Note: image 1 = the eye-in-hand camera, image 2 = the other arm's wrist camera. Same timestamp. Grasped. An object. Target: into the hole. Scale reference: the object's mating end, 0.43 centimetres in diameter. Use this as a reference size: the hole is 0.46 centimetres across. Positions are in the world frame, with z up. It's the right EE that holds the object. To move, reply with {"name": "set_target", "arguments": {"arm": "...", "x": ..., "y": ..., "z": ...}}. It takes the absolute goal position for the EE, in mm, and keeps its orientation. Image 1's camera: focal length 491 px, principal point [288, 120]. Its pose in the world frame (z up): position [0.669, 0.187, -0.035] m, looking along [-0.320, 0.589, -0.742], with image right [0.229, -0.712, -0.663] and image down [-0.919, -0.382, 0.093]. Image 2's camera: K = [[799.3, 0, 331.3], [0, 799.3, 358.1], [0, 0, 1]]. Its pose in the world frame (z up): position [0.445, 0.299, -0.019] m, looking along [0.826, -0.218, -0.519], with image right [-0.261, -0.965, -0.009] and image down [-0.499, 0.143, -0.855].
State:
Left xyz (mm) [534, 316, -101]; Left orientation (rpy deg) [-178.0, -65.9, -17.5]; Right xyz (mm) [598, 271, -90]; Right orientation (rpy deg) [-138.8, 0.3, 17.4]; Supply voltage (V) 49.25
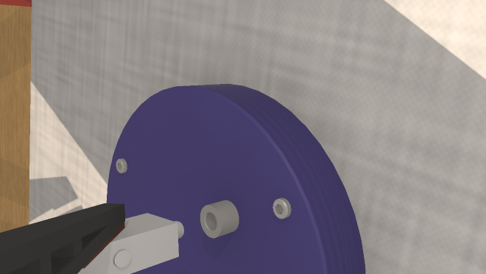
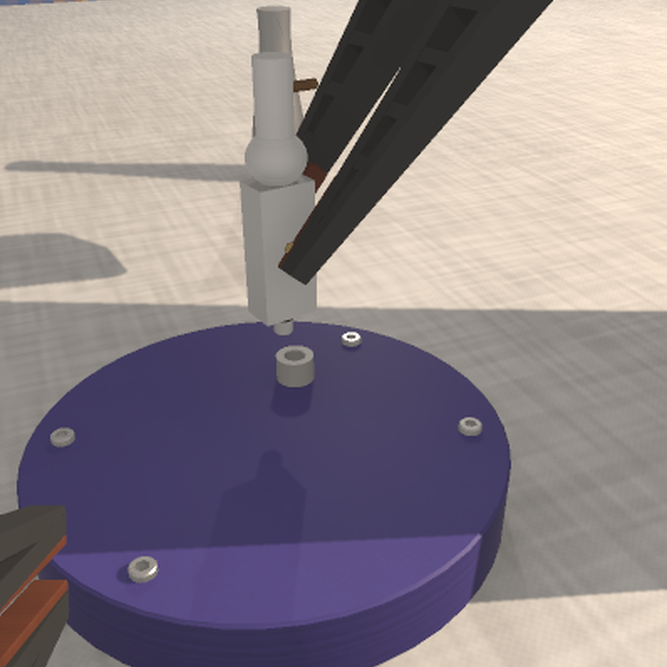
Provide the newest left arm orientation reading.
[-178.0, -65.9, -17.5]

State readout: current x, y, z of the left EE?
[534, 316, -101]

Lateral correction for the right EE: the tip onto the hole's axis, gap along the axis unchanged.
{"name": "set_target", "arguments": {"arm": "right", "x": 600, "y": 268, "z": -90}}
